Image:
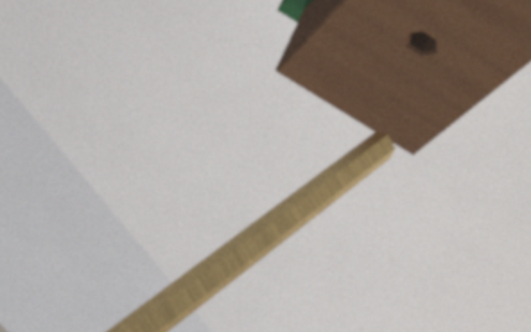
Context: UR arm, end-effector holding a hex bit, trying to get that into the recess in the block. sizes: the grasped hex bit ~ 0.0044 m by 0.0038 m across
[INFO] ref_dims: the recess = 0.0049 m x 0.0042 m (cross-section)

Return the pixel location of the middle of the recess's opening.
(421, 43)
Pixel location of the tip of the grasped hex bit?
(383, 144)
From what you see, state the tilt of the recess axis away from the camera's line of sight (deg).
51°
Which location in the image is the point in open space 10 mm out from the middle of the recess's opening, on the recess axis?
(402, 92)
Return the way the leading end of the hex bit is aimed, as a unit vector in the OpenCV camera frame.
[0.56, -0.34, 0.75]
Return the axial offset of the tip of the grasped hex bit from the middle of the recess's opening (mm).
21 mm
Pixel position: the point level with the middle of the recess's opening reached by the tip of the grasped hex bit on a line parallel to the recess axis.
(423, 39)
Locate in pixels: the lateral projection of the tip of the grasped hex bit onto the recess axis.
(381, 148)
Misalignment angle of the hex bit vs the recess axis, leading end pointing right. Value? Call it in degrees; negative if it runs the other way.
21
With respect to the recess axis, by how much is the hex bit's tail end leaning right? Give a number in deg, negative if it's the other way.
-21
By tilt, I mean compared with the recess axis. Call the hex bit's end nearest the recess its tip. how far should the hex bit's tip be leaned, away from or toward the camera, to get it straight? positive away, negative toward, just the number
-17°
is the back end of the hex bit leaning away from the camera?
no
